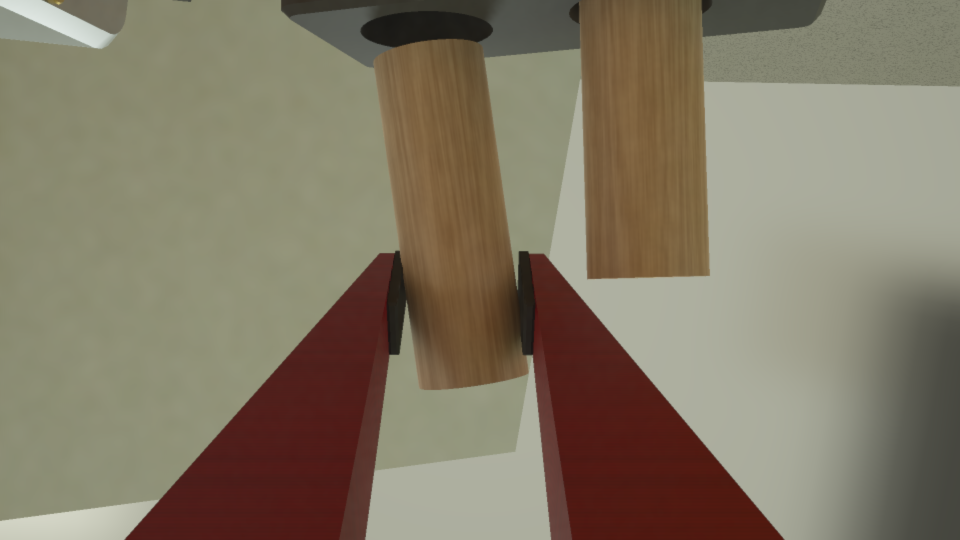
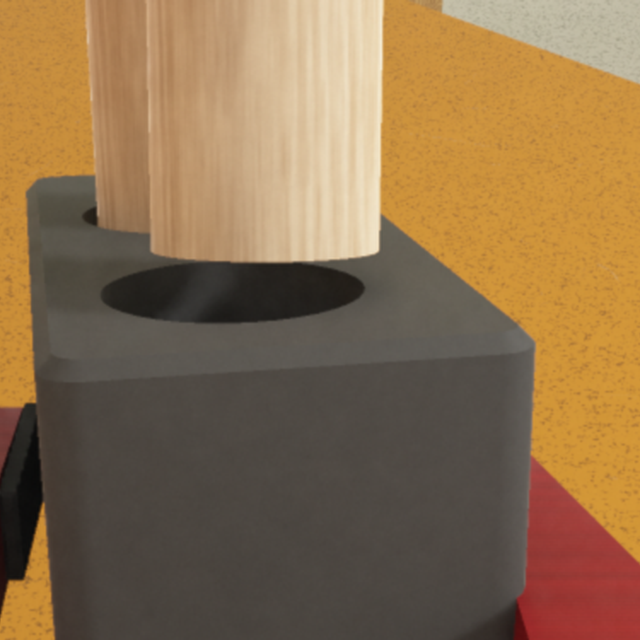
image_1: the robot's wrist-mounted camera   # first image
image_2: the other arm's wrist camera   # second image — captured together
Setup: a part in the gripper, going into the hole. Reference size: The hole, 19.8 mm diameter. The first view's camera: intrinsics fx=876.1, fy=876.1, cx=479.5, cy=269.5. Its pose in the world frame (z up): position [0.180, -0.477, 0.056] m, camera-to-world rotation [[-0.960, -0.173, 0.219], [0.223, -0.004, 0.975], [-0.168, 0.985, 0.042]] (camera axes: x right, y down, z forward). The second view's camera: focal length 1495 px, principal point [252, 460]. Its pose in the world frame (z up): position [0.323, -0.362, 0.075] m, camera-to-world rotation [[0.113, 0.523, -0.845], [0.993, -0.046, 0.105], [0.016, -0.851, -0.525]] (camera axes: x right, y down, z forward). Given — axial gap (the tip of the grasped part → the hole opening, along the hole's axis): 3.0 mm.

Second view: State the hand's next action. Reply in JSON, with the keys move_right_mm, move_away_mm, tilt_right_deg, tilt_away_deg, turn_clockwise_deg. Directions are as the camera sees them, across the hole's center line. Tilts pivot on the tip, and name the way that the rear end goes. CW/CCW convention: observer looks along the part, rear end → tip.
{"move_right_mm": -2.5, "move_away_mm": 0.3, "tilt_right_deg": -1, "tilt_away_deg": -6, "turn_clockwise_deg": 0}

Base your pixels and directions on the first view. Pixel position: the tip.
[428, 56]

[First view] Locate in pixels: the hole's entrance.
[426, 31]

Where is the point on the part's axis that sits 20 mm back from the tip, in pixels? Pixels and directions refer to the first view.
[446, 186]

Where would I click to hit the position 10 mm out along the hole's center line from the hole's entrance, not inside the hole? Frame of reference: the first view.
[428, 98]

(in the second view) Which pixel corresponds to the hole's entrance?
[232, 289]

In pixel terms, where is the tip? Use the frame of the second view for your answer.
[264, 249]

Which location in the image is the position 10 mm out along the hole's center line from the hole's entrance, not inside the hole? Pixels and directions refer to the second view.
[228, 154]

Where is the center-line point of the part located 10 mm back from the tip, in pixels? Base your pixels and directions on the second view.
[264, 110]

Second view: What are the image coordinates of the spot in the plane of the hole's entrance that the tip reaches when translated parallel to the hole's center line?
[265, 289]

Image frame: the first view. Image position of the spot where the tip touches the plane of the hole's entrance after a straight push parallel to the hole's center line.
[427, 36]

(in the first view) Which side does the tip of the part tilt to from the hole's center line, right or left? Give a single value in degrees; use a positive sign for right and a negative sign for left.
-7

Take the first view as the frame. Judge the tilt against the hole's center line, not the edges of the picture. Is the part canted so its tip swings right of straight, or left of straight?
Left
